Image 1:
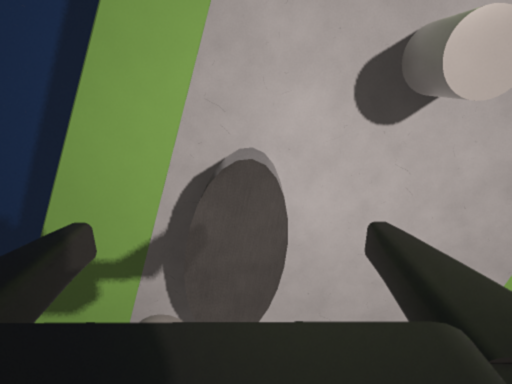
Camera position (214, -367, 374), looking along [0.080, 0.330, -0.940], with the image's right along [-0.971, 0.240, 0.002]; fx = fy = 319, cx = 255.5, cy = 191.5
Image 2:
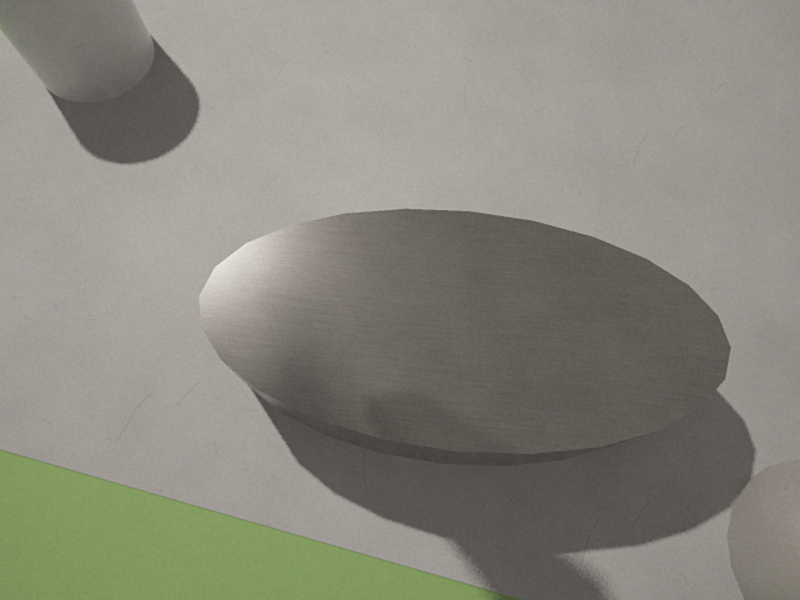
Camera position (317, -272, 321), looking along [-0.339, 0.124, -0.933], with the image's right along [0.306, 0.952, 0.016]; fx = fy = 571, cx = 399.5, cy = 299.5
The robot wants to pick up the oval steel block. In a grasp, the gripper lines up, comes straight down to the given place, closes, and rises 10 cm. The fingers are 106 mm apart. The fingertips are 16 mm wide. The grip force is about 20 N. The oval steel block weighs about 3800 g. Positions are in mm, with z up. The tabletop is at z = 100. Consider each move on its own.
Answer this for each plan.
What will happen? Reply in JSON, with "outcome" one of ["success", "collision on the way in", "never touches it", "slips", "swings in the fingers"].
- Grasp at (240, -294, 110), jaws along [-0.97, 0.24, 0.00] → {"outcome": "slips"}
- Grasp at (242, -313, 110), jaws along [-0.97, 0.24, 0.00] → {"outcome": "slips"}
